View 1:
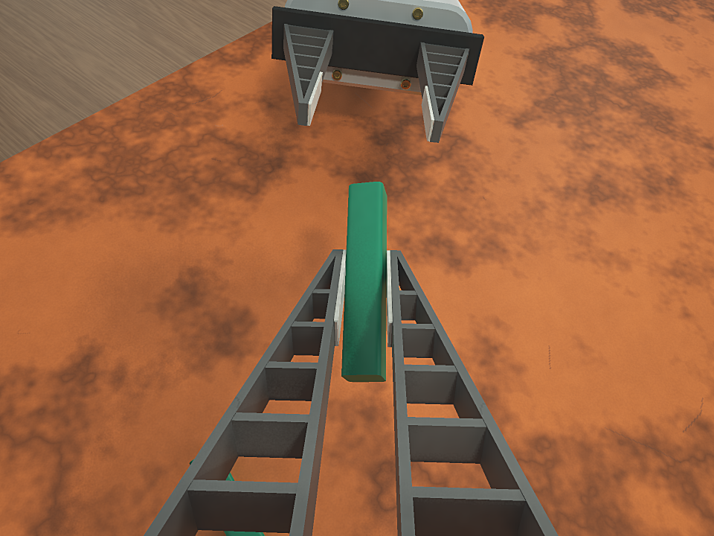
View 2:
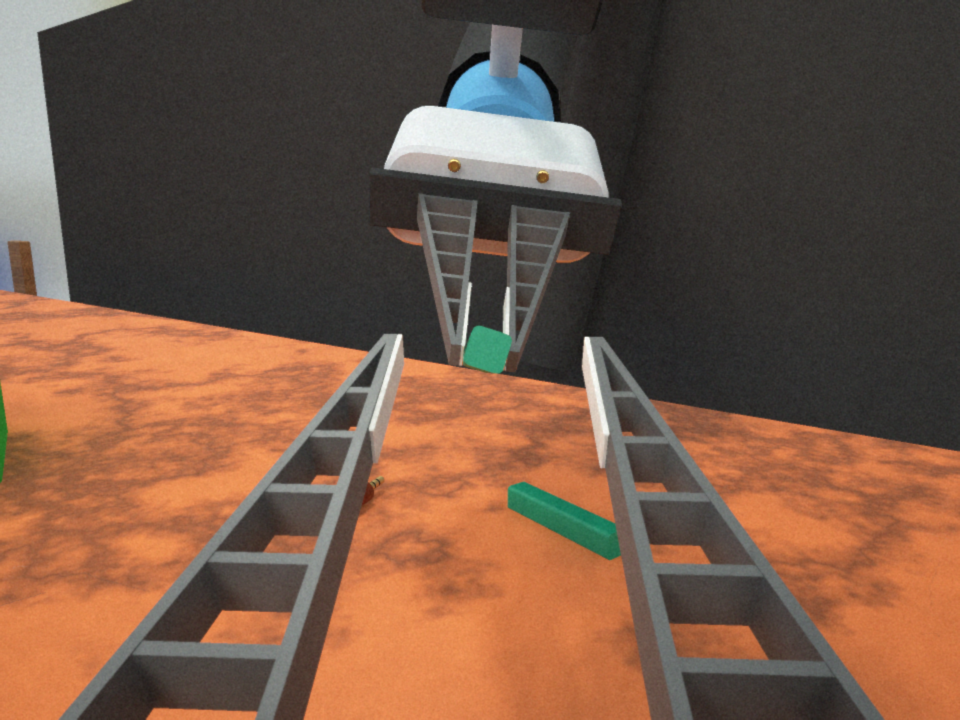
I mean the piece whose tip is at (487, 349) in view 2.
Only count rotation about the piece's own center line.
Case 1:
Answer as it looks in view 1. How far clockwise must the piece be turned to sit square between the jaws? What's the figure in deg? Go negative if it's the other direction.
11
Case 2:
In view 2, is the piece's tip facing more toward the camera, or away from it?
Toward
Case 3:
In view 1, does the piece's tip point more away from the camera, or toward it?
Away
